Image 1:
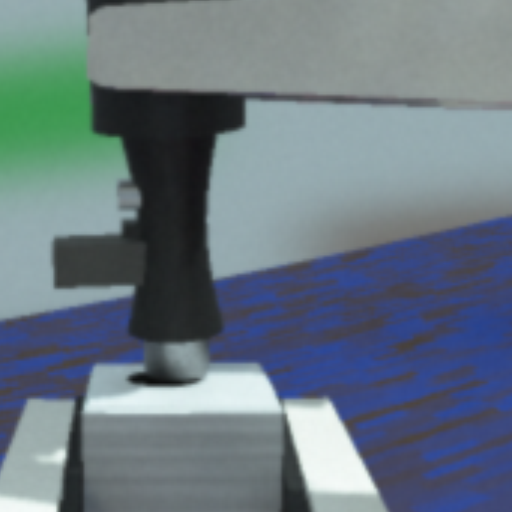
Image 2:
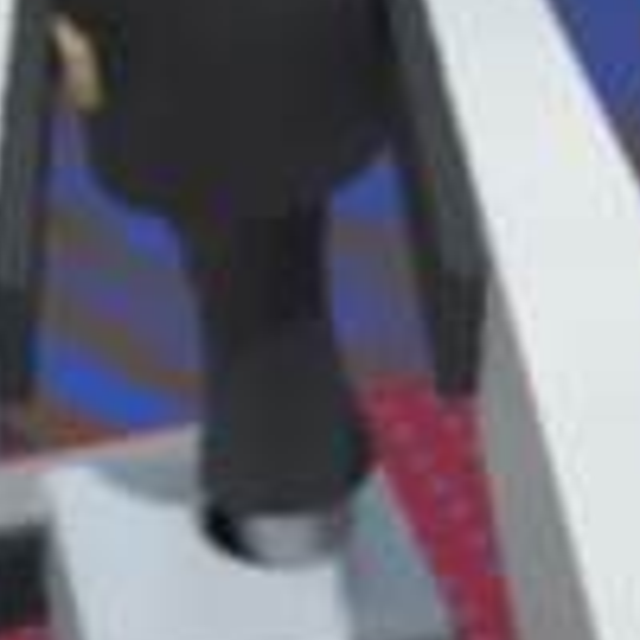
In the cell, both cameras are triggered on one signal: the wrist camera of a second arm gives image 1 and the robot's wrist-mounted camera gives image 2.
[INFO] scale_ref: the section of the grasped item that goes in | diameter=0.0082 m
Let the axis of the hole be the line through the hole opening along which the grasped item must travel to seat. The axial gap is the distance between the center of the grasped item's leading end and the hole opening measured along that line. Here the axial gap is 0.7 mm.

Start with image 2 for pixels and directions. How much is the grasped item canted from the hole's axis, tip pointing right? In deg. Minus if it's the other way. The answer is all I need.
7.7
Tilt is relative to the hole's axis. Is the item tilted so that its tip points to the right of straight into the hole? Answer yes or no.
yes
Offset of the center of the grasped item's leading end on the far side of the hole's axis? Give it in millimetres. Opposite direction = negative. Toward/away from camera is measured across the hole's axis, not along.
-1.3
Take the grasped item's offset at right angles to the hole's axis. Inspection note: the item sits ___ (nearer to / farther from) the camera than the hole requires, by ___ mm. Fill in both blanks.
Nearer to, 1.3 mm
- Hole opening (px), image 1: (163,378)
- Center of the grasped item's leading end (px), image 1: (177,370)
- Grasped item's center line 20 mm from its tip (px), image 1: (171,215)
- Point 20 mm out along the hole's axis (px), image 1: (164,218)
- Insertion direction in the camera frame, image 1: [0.00, 1.00, 0.00]
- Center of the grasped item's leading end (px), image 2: (296,526)
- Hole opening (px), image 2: (269,521)
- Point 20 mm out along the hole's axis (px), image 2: (275,283)
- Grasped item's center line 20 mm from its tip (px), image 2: (260,286)
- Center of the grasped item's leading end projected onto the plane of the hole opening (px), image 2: (296,533)
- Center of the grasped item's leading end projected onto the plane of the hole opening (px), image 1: (177,375)
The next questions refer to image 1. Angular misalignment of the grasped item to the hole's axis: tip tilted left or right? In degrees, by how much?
Right, 2.1°
